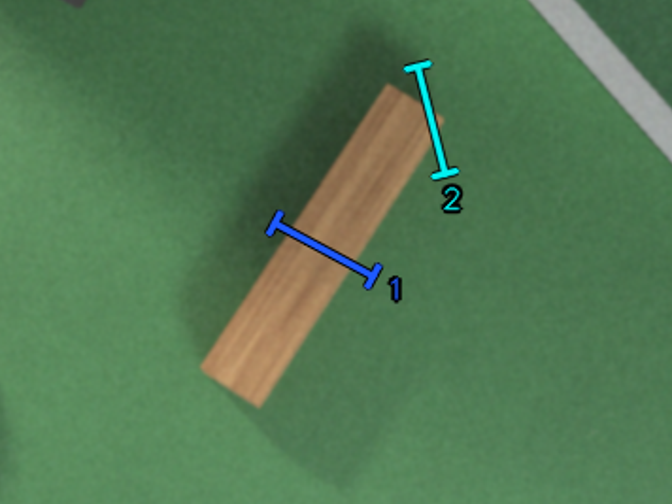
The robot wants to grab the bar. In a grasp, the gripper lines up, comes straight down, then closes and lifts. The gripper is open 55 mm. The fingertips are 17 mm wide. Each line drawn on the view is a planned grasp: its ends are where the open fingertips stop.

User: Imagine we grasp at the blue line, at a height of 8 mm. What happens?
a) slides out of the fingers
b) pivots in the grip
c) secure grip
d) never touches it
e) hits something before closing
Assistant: c
